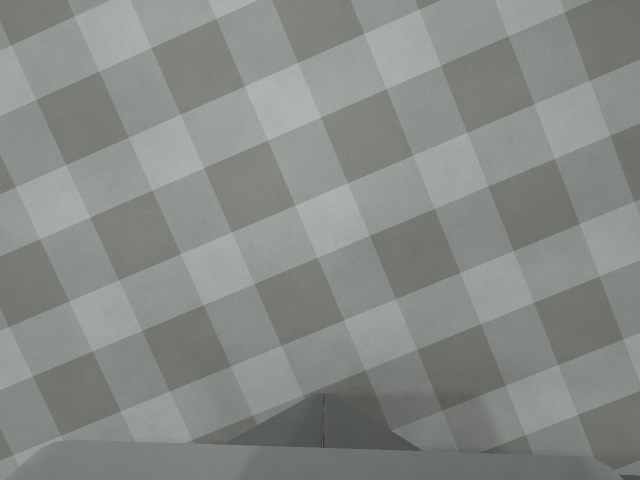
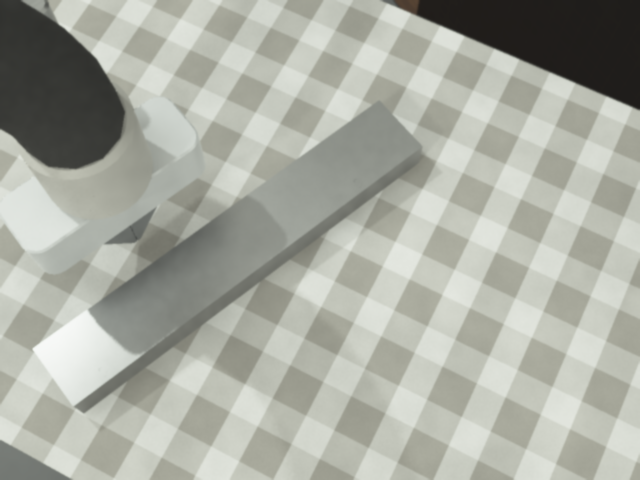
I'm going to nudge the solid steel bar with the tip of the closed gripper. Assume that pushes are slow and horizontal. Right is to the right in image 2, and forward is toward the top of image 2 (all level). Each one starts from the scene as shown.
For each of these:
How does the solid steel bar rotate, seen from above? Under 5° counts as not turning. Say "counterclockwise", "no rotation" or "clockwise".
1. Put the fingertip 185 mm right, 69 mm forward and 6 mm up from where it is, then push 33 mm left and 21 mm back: no rotation
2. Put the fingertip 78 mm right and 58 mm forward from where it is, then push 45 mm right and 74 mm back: clockwise
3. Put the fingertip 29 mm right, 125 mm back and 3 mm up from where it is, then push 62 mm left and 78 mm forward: clockwise
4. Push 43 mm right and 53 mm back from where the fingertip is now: counterclockwise
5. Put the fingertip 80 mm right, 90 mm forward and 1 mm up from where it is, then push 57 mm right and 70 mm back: clockwise
